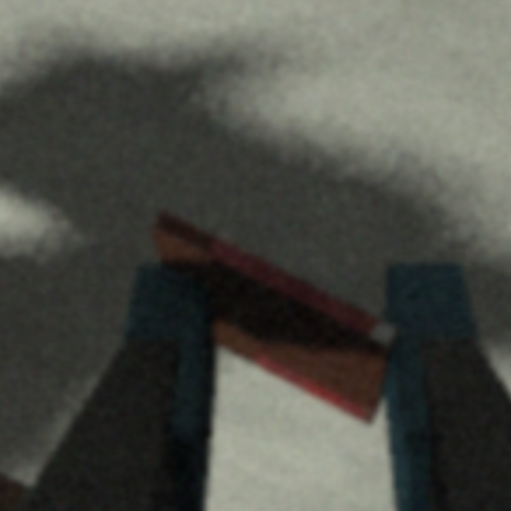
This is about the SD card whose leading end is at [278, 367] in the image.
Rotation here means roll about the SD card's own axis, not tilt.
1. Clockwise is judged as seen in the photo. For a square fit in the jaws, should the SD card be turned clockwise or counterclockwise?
counterclockwise
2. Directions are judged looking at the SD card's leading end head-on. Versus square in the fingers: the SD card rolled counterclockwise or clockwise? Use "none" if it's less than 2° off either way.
counterclockwise
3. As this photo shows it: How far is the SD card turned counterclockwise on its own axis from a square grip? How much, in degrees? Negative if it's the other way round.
-28.1
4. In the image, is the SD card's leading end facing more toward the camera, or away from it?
away
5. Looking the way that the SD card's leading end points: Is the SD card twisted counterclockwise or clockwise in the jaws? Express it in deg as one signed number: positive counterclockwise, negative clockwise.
-28.1
